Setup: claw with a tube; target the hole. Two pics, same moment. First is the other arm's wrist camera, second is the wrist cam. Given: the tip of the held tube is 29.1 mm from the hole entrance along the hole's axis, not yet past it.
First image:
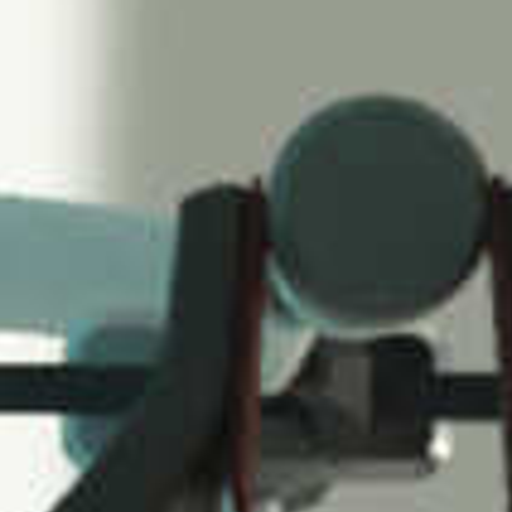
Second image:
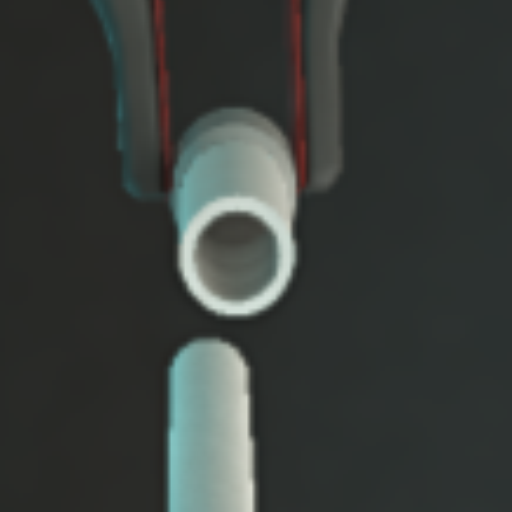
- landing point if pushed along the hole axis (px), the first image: (309, 245)
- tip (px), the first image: (294, 291)

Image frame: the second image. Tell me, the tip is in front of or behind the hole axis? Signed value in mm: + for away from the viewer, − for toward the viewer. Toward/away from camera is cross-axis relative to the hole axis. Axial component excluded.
1.6
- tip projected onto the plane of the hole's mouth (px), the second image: (206, 270)
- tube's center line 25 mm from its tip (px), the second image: (211, 489)
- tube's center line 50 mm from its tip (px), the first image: (277, 341)

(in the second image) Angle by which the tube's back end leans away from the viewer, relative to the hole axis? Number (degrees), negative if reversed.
0
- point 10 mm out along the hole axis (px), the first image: (342, 280)
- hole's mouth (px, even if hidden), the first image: (350, 263)
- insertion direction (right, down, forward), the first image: [0.12, -0.12, -0.99]
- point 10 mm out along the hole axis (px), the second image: (238, 291)

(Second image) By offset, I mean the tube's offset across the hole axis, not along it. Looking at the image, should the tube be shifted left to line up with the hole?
No

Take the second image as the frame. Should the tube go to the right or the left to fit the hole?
It should go to the right.
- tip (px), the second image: (208, 377)
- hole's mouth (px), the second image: (236, 257)
